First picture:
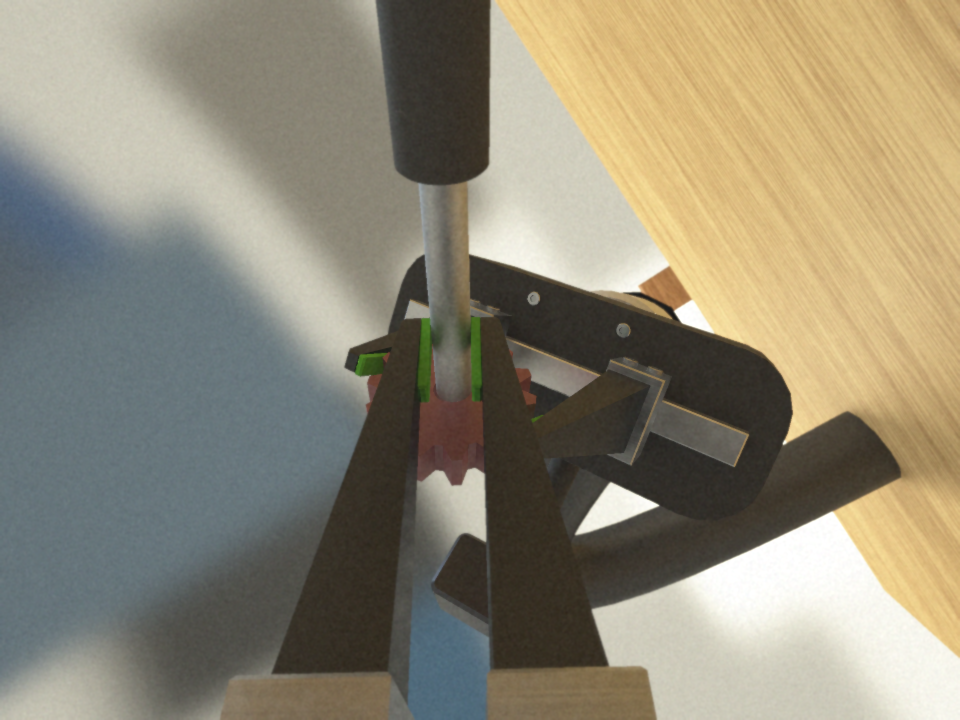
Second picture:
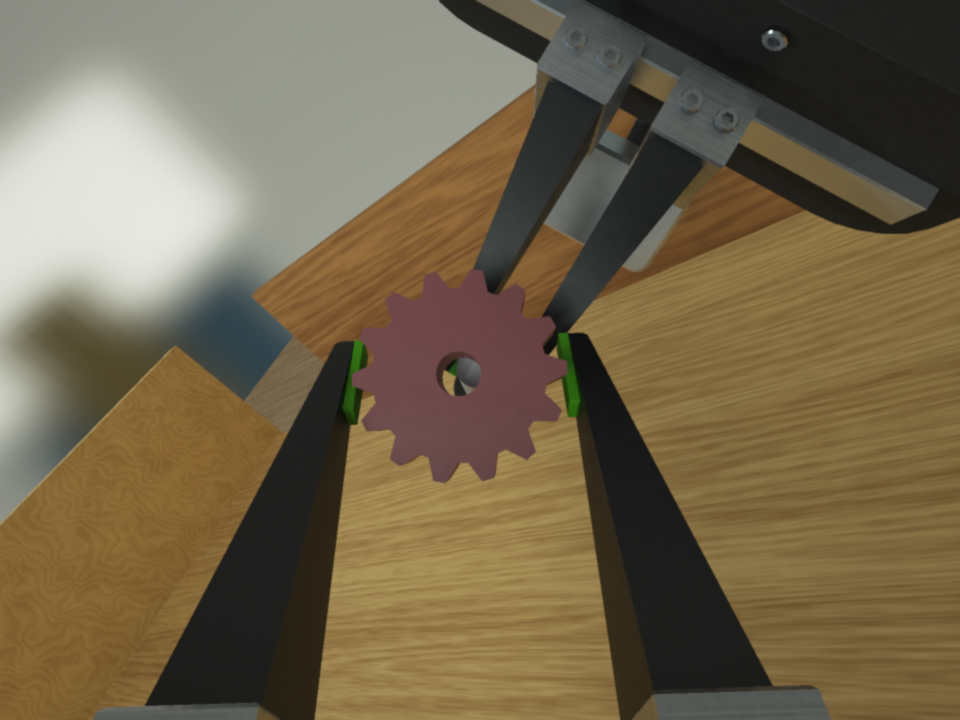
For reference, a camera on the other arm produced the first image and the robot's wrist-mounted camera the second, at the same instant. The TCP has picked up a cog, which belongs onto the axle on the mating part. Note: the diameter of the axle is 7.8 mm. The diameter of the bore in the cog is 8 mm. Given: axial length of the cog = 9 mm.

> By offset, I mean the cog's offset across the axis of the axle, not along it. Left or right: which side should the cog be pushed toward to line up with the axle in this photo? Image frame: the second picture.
right
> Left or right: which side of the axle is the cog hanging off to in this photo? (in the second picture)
left
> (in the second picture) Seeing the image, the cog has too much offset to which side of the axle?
The left
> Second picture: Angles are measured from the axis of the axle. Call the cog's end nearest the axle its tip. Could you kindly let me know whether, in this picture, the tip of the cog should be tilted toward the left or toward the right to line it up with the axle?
The tip should be tilted toward the left.
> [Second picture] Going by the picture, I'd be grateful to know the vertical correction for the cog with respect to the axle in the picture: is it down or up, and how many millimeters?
Up, 2.3 mm
